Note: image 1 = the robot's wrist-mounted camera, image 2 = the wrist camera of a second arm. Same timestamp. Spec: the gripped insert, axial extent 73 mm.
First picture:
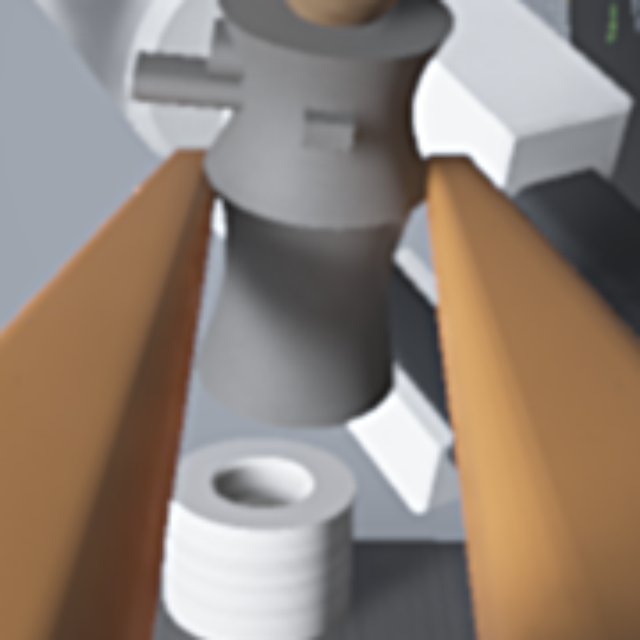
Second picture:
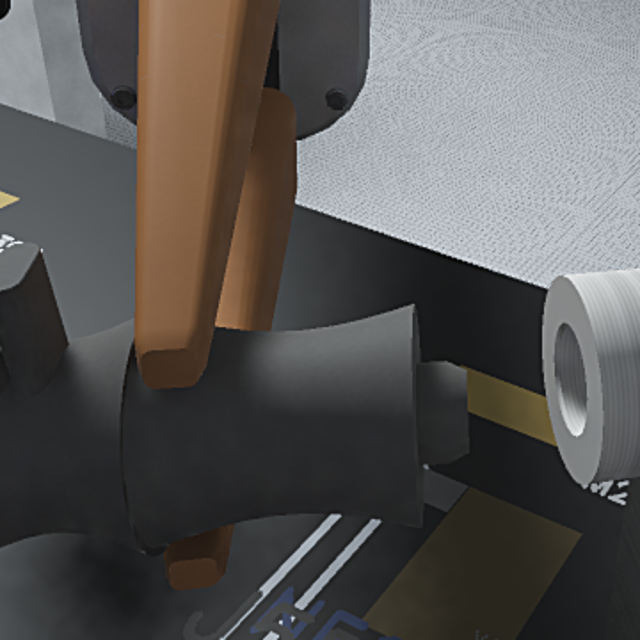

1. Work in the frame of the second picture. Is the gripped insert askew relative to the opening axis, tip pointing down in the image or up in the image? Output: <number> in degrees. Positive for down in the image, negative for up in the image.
4
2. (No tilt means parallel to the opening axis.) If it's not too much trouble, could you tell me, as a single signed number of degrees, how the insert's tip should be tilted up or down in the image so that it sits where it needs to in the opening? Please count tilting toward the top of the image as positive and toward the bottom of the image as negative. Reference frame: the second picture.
+4°
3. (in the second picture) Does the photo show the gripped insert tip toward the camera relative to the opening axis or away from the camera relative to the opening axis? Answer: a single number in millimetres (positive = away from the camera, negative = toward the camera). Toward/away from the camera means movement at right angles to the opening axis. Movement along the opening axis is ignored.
2.9
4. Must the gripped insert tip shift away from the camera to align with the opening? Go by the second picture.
no
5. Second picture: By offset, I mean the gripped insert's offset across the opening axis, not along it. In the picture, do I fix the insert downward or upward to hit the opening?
Fix it upward in the picture.
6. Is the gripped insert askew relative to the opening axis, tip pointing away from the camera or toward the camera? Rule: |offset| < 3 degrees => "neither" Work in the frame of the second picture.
toward
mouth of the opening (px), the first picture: (261, 482)
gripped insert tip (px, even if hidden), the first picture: (292, 403)
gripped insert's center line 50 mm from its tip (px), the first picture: (334, 28)
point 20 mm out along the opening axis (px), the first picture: (266, 333)
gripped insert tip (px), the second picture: (467, 410)
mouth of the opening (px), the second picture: (569, 379)
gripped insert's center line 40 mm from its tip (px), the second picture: (85, 433)
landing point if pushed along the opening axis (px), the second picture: (565, 398)
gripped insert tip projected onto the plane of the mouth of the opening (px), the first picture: (289, 486)
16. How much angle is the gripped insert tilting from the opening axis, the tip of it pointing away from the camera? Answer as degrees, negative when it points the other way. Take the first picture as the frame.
10
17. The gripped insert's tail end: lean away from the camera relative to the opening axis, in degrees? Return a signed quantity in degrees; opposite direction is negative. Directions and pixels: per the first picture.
-10
